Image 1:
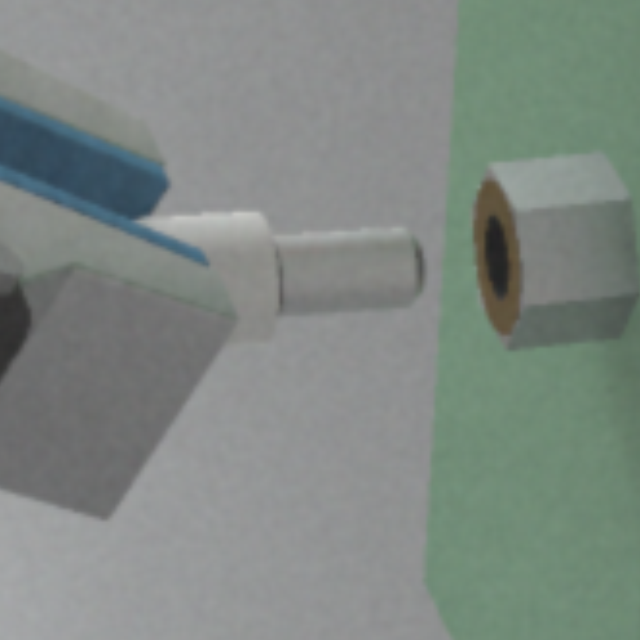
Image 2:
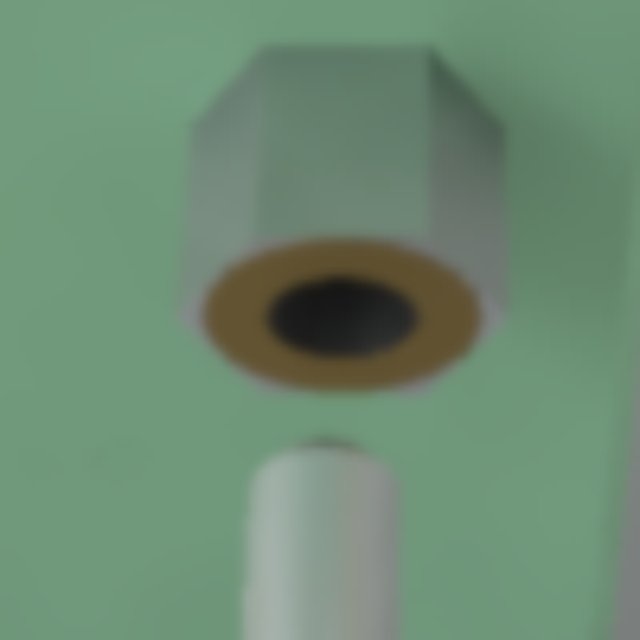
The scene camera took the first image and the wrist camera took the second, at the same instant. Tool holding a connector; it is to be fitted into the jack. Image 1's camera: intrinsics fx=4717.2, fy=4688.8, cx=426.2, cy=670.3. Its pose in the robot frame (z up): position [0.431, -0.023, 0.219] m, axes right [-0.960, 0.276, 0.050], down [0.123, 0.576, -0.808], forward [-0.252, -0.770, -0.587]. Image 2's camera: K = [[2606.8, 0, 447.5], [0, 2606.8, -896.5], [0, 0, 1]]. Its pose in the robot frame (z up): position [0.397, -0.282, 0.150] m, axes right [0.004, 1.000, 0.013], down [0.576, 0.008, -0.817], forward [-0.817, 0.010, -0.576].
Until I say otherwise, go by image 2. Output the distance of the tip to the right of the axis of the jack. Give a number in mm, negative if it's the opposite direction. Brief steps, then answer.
Tip at [325, 469], jack at [342, 317]
Gap along the axis ≈ 5.6 mm
Pushed straight in, it lands at [330, 323]
Its miss has a component of 11.9 px to the left
Scale that way ≈ 26.02 px/mm
Offset = 11.9 / 26.02 = 0.5 mm
So: -0.5

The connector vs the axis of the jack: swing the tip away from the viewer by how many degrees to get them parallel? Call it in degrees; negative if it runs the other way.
-3
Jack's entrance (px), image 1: [497, 257]
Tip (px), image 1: [416, 267]
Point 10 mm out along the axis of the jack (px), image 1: [355, 272]
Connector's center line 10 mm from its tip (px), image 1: [274, 276]
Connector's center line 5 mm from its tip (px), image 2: [322, 608]
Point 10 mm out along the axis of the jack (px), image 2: [334, 589]
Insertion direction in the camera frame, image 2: [0.00, -0.58, 0.82]
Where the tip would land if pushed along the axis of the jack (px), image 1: [495, 258]
